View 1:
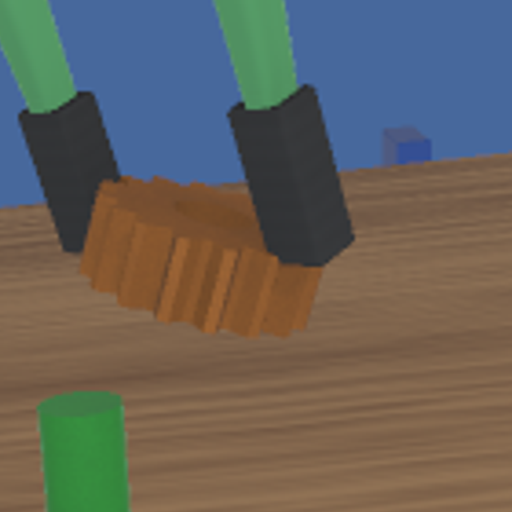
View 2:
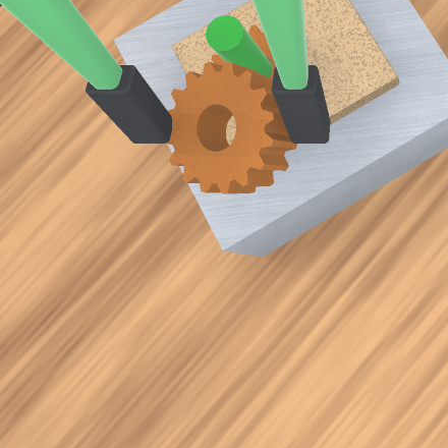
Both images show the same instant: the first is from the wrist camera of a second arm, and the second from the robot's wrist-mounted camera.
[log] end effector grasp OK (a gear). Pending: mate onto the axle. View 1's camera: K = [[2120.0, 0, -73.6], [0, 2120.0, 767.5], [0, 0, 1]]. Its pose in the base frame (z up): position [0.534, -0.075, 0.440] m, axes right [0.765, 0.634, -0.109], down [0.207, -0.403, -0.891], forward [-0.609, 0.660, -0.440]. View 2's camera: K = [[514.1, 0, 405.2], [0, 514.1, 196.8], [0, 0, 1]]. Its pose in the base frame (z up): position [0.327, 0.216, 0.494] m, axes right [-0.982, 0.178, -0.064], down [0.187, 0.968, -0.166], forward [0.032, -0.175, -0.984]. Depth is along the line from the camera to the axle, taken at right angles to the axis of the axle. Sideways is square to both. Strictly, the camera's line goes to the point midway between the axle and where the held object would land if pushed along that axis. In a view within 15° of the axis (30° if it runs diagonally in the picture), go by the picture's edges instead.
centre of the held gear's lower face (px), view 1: (192, 294)
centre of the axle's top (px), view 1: (80, 403)
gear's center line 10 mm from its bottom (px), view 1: (211, 224)
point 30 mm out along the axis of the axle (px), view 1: (61, 165)
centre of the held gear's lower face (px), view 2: (244, 132)
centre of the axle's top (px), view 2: (224, 33)
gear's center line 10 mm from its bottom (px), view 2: (219, 128)
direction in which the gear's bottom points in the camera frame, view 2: [0.31, -0.03, 0.95]
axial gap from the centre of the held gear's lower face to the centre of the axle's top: 5.5 mm
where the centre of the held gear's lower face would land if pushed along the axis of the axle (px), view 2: (251, 138)
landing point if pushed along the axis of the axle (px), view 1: (195, 333)
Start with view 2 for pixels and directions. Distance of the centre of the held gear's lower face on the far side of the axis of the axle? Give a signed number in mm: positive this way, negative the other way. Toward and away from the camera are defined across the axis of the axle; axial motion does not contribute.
-28.8
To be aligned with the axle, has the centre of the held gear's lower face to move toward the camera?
no
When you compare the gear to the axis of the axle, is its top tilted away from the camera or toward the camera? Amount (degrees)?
away, 3°
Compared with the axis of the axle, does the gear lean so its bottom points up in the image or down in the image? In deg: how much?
up, 18°
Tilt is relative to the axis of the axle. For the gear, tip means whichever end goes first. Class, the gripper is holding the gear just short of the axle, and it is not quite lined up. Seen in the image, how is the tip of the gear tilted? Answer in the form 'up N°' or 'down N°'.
up 18°
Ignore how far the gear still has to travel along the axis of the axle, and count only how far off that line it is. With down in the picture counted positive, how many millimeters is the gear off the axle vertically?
15.5 mm
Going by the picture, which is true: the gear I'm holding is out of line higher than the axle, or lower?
lower
